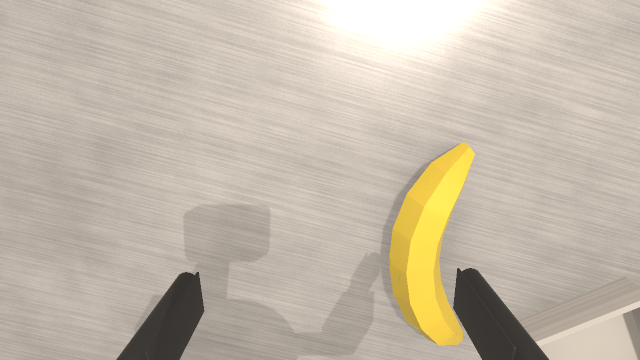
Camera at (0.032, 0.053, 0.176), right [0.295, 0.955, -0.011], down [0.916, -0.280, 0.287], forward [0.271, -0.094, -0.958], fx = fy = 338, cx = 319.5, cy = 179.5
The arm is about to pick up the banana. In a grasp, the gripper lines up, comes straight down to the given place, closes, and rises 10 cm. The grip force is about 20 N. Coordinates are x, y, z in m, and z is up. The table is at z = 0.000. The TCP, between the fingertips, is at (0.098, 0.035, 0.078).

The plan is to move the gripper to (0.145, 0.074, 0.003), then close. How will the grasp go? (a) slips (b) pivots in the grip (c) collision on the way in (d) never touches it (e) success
e

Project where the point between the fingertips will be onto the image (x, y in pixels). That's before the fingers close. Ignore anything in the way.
(415, 264)

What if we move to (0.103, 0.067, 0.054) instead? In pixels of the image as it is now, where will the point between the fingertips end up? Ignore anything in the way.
(408, 245)

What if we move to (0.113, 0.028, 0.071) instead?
(321, 316)
